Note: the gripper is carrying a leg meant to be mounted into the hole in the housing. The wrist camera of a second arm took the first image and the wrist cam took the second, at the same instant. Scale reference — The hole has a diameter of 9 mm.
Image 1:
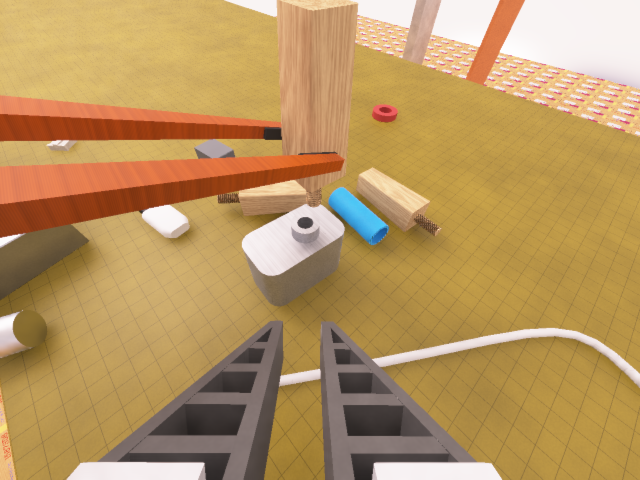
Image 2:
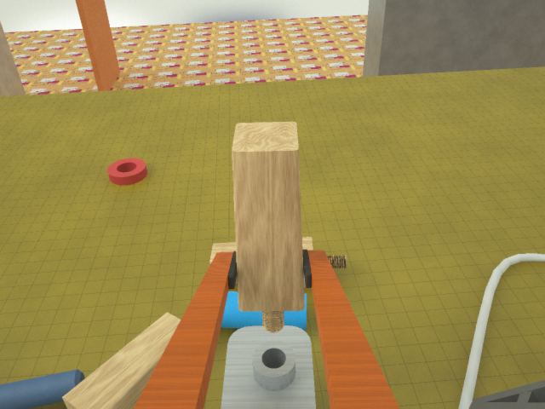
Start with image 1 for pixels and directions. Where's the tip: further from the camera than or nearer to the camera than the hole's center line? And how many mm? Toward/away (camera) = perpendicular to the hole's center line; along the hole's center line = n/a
Further, 3.3 mm

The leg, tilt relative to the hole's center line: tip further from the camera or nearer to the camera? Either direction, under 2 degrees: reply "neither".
neither
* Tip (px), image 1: [313, 202]
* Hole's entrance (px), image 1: [305, 222]
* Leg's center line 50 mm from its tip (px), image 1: [315, 100]
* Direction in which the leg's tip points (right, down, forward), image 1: [-0.02, 0.60, 0.80]
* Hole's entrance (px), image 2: [273, 358]
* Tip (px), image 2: [273, 324]
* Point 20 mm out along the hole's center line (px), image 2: [272, 321]
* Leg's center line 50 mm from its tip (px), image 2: [268, 213]
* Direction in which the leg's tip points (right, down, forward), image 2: [0.03, 0.82, 0.57]
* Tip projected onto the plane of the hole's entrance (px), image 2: [274, 345]
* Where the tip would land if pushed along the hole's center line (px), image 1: [313, 218]
